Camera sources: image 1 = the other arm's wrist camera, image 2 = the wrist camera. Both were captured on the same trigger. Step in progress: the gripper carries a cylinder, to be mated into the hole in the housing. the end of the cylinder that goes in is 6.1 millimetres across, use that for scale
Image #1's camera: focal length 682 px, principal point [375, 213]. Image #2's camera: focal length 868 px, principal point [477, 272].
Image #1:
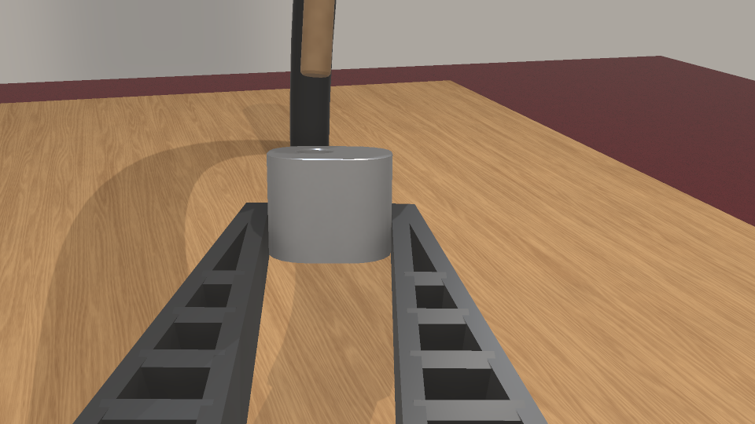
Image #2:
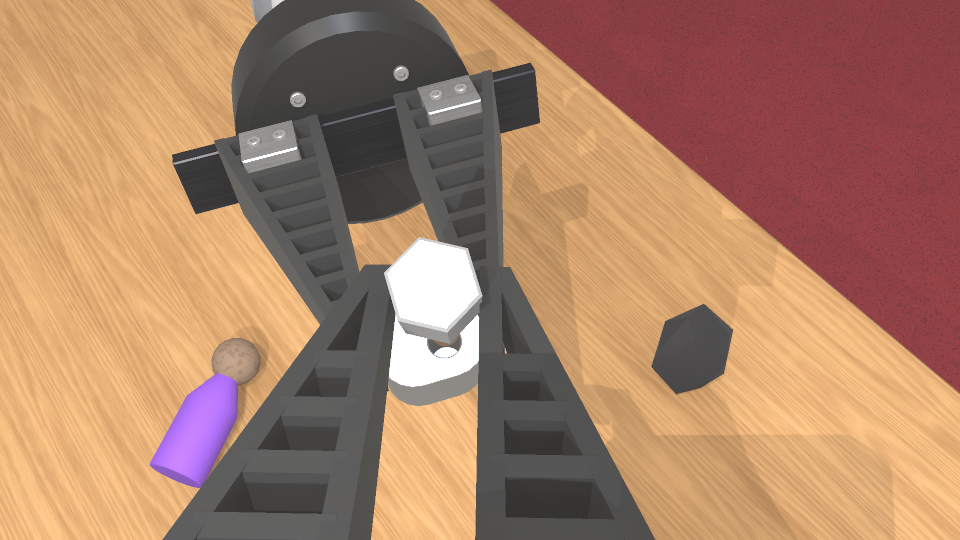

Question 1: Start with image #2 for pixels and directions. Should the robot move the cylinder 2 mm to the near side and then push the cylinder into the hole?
Not yet. That move goes the wrong way. Swing the cylinder's tail end 10° to the far side, pivoting on its tip. Move the cylinder 2 mm to the far side. Then guide it straight in.
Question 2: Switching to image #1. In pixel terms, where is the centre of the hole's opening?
[315, 150]
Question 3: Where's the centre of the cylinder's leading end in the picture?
[315, 75]
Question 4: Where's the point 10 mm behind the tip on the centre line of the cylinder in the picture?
[318, 25]
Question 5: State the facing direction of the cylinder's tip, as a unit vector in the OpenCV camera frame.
[-0.06, 1.00, 0.05]
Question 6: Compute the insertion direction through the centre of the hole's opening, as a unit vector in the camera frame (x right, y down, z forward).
[-0.01, 0.98, 0.22]
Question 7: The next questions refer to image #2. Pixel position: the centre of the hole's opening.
[444, 341]
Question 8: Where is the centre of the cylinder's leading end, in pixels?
[445, 332]
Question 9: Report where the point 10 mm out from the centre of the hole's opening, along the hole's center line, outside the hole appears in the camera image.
[442, 328]
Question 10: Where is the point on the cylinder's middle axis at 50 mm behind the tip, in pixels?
[435, 293]
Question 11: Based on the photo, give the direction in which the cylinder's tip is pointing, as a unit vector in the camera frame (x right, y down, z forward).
[-0.01, 0.19, 0.98]
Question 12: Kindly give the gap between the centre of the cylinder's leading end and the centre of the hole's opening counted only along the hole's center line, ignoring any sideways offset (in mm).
15 mm
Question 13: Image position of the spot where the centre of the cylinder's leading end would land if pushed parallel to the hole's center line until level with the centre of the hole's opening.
[447, 351]
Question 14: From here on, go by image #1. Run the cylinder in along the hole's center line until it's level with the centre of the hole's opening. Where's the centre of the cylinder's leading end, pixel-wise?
[316, 149]
